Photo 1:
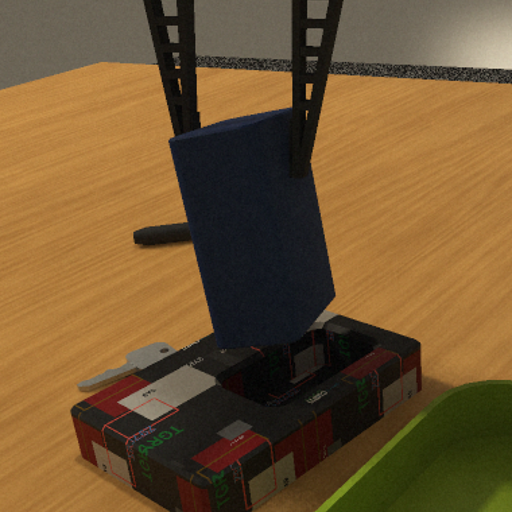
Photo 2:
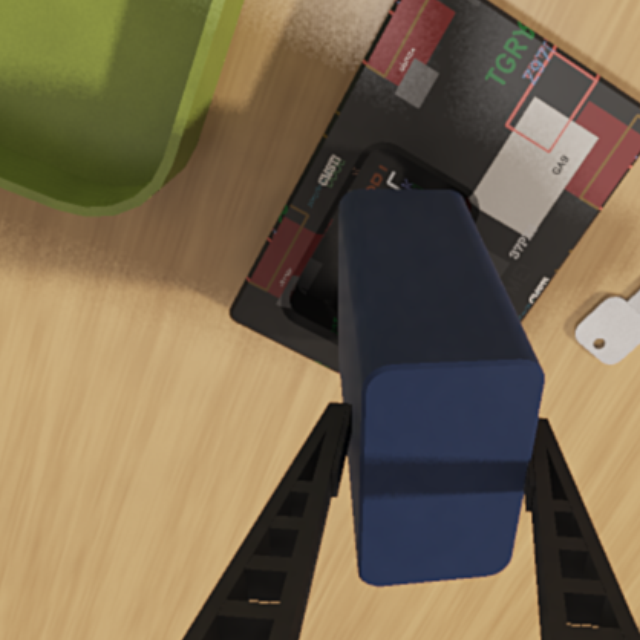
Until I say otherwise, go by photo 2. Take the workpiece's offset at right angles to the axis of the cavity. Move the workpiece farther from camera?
No
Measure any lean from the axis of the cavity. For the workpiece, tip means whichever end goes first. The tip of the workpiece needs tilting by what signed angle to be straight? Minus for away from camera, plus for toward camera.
-7°
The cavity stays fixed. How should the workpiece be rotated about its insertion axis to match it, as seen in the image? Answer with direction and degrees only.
clockwise 28 degrees
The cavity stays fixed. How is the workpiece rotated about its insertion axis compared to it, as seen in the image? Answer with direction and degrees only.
counterclockwise 28 degrees
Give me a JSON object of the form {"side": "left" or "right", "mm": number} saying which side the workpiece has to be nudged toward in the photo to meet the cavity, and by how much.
{"side": "left", "mm": 6}
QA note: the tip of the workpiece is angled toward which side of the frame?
Left
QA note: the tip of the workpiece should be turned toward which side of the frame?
Right
